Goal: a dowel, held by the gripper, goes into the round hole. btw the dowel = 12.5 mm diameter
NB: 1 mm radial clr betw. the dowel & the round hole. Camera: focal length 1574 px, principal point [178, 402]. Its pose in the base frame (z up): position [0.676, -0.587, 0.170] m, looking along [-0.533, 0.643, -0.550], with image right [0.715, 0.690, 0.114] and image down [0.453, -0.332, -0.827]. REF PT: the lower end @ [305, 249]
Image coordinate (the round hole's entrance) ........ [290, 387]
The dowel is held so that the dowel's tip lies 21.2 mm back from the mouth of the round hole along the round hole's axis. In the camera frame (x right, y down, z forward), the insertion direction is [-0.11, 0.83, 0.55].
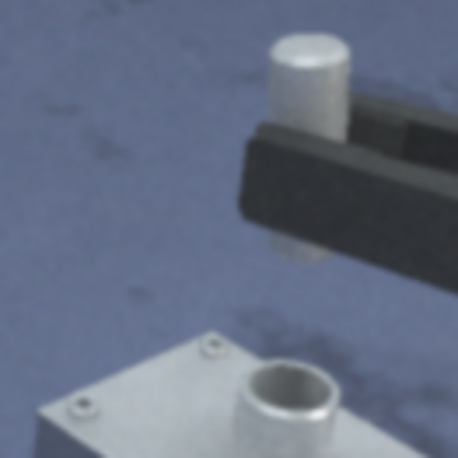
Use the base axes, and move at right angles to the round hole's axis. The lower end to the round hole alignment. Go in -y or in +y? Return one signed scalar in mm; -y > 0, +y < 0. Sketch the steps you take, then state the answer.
Move right ≈ 1.5 mm, along [0.82, 0.58, 0.00]
Move away from the camera ≈ -10.5 mm, along [-0.58, 0.82, 0.00]
y: 1.5 × 0.58 + -10.5 × 0.82 = -7.7 mm
=> 7.7

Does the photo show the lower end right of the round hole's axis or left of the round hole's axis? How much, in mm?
left, 1.5 mm

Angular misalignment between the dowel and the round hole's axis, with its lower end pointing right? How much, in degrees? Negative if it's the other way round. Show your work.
Lower end at [305, 249]
30 mm back along its center line: [309, 80]
If it were straight, that would be at [335, 82]
The difference has a component of 26.7 px left
At about 6.3 px/mm, that's 26.7 / 6.3 = 4.2 mm
Its top leans asin(4.2 / 30) = 8° that way, so its lower end points right
=> 8

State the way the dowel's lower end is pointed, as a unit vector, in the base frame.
[0.11, 0.09, -0.99]

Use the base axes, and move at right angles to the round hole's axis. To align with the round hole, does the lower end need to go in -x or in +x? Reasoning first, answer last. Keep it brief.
Move right ≈ 1.5 mm, along [0.82, 0.58, 0.00]
Move away from the camera ≈ -10.5 mm, along [-0.58, 0.82, 0.00]
x: 1.5 × 0.82 + -10.5 × -0.58 = 7.3 mm
=> +x

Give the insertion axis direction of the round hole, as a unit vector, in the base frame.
[0.00, 0.00, -1.00]

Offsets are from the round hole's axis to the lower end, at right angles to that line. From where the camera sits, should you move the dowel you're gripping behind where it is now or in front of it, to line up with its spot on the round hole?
In front

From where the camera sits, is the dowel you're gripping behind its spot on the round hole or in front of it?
Behind

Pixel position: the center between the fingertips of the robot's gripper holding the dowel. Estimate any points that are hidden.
[268, 147]

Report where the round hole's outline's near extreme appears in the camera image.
[285, 409]

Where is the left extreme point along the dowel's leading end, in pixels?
[276, 247]

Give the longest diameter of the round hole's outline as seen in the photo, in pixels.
85 px

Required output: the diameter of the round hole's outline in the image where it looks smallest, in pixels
45 px

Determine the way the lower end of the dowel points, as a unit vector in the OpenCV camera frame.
[0.03, 0.84, 0.54]

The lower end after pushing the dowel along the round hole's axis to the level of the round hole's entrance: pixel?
[286, 354]

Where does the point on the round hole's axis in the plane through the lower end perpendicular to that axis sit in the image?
[309, 279]

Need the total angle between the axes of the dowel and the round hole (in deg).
8 deg
